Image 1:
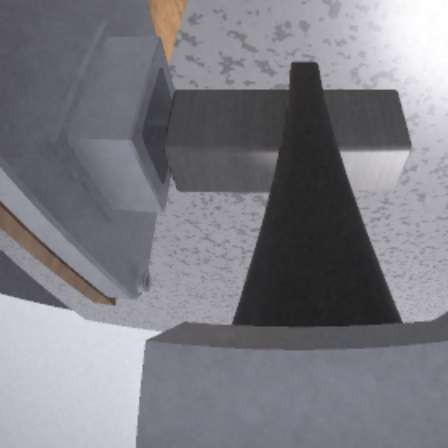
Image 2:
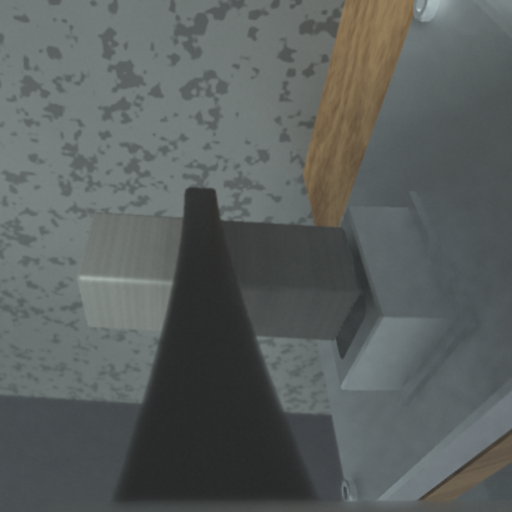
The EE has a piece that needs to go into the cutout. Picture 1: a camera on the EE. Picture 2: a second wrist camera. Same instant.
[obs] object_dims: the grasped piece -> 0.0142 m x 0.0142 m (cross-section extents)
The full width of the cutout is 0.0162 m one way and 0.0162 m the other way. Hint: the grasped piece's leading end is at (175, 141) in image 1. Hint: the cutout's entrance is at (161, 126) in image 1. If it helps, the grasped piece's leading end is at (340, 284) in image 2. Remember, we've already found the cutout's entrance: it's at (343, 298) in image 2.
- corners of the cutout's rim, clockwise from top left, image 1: (161, 62), (177, 119), (164, 188), (140, 135)
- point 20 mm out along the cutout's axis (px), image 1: (272, 128)
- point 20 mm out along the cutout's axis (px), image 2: (229, 296)
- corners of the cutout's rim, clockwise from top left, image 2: (345, 233), (368, 310), (341, 363), (324, 289)
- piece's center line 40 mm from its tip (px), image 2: (101, 270)
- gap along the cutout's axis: 1.7 mm
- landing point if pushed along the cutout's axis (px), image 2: (350, 284)
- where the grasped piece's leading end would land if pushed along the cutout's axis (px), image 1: (166, 141)
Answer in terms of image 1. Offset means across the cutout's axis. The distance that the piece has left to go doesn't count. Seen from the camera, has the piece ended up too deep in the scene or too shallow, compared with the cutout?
Too deep
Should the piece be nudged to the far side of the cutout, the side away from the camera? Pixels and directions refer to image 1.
No
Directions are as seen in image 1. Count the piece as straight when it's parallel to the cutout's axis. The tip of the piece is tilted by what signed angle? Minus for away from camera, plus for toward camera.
+2°
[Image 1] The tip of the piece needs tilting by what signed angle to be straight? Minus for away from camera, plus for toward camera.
-2°
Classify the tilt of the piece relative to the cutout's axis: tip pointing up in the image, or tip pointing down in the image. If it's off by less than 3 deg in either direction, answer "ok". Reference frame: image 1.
ok
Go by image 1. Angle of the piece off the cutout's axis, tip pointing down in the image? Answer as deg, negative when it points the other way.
1
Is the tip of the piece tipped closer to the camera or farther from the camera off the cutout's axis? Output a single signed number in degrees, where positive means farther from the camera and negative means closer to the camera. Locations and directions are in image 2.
0
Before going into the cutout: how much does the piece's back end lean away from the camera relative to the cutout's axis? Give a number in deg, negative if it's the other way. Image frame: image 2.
0
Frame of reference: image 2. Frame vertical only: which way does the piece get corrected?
Toward the bottom
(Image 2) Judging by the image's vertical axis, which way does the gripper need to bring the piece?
Down
